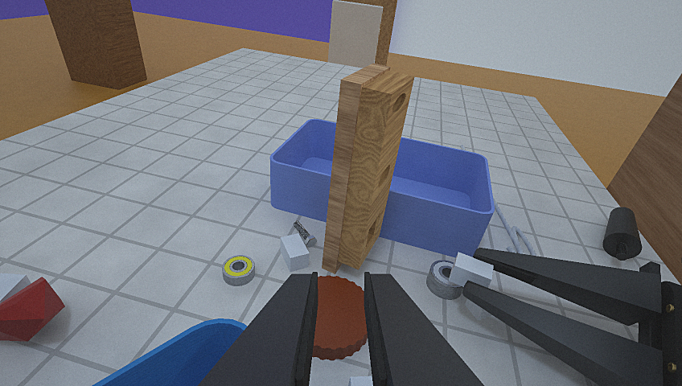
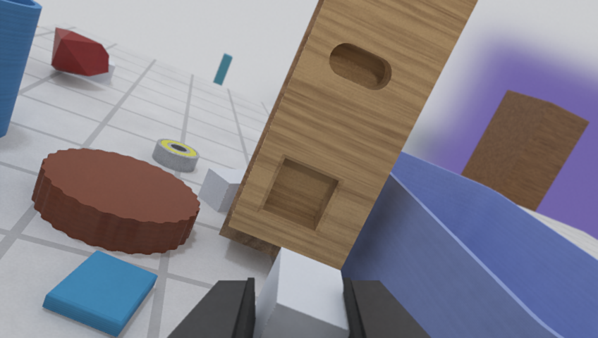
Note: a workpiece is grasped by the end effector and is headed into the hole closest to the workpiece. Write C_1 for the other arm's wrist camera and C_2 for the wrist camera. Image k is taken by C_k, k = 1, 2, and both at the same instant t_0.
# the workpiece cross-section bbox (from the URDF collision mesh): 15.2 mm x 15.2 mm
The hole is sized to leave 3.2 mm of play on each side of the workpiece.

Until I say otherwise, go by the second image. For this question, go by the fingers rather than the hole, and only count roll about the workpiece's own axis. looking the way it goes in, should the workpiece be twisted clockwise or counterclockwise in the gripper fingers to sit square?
counterclockwise
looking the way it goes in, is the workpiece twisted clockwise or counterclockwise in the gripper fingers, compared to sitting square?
clockwise
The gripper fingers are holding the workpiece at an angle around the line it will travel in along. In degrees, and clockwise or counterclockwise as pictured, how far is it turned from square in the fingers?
23.8 degrees, clockwise
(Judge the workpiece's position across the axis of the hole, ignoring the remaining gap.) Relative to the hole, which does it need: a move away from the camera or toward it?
toward
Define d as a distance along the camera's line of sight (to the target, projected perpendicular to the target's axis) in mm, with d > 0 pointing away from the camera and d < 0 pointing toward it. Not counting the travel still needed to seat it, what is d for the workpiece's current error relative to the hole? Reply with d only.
2
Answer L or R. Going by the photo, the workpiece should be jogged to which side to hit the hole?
R
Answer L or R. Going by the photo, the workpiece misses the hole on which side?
L
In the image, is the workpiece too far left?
Yes
